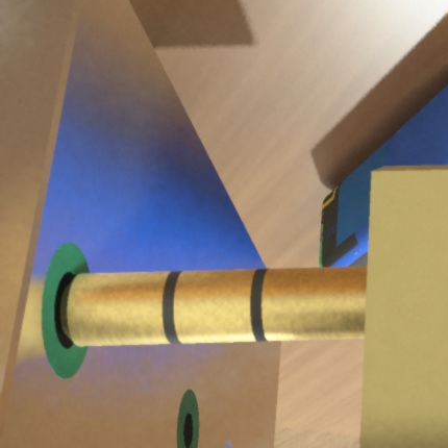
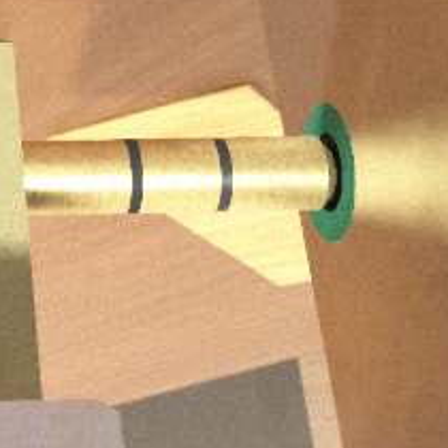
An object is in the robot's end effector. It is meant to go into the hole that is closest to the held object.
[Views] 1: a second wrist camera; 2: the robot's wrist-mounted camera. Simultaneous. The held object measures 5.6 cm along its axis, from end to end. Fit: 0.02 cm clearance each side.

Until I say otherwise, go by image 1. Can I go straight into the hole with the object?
Yes. It's lined up and straight, so guide it straight in.
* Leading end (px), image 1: (70, 310)
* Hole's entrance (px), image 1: (68, 310)
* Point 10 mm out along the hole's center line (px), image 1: (182, 306)
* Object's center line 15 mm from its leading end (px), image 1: (240, 305)
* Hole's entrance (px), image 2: (327, 172)
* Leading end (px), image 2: (326, 172)
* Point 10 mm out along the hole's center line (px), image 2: (212, 174)
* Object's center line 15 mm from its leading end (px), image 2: (152, 175)
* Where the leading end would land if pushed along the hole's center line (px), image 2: (327, 172)
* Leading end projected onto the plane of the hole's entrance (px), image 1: (68, 310)
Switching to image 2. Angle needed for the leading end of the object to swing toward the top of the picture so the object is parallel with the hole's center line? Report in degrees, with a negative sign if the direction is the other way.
0
